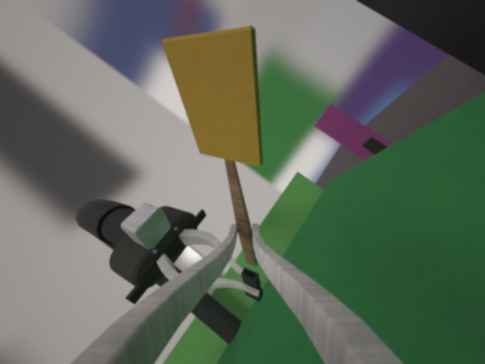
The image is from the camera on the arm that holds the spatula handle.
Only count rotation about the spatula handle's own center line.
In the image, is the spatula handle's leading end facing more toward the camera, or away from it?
away
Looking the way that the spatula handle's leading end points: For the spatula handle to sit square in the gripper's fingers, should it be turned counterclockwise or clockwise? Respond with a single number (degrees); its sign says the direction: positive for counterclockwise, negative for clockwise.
28
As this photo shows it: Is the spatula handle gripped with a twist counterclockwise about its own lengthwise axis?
no
